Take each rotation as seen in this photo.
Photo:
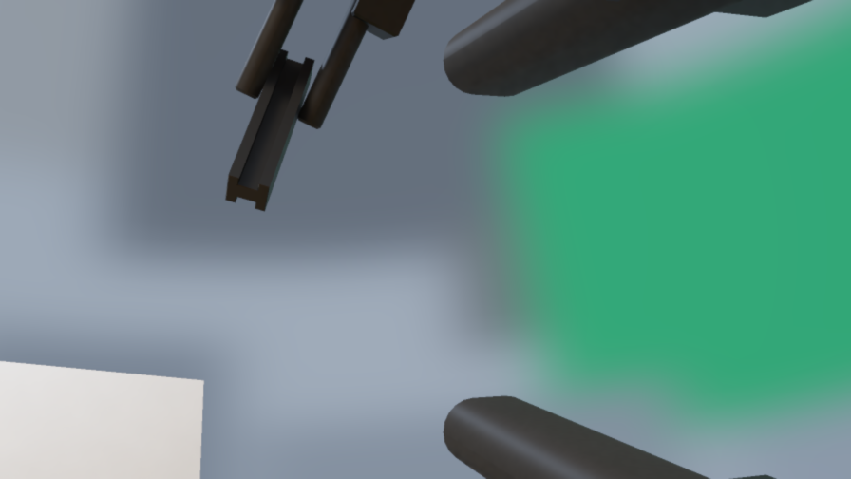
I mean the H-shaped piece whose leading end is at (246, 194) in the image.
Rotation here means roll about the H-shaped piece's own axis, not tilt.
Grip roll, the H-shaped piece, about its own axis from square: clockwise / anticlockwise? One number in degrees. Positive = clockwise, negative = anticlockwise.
-13.0

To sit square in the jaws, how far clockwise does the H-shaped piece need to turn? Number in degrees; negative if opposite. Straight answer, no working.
13.0
